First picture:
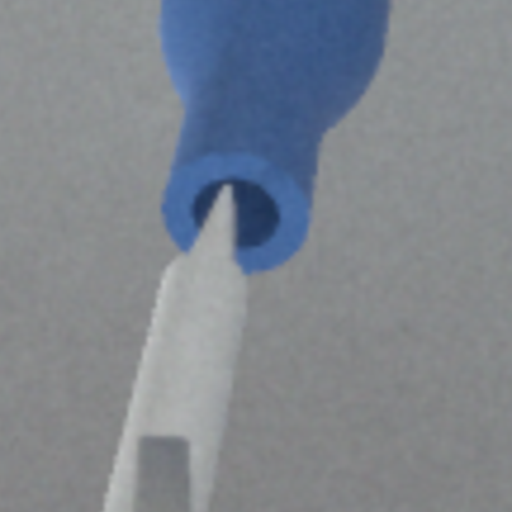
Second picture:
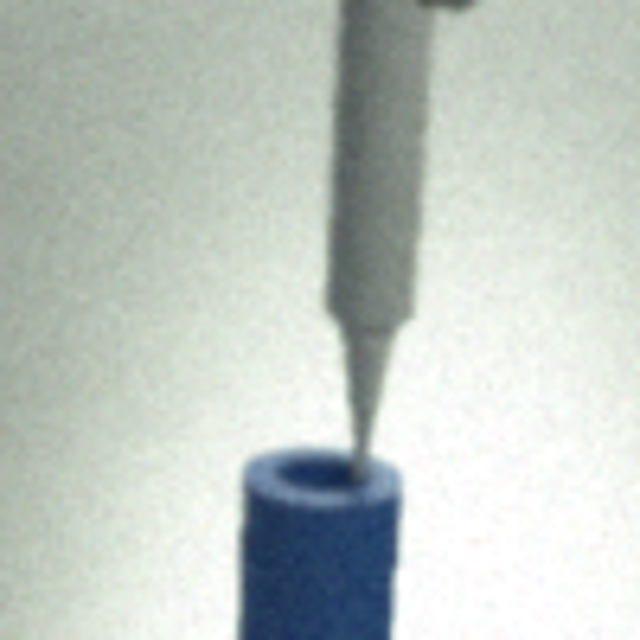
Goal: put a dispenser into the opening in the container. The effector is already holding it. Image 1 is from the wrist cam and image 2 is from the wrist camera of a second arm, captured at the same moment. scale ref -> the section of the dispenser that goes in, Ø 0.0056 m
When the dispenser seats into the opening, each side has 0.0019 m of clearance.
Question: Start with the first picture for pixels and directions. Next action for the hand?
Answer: Move the dispenser 1 mm right and 3 mm away from the camera. Then guide it straight in.
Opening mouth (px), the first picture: (235, 214)
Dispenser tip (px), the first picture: (227, 188)
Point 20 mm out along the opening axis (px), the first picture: (211, 339)
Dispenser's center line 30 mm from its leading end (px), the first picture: (184, 382)
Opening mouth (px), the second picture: (323, 474)
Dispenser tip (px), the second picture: (360, 477)
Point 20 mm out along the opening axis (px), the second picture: (333, 271)
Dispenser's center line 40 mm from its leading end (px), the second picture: (384, 56)
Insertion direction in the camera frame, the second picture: [-0.06, 0.90, 0.43]
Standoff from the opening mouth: 0 mm
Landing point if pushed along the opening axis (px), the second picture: (360, 479)
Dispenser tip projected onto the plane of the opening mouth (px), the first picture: (228, 187)
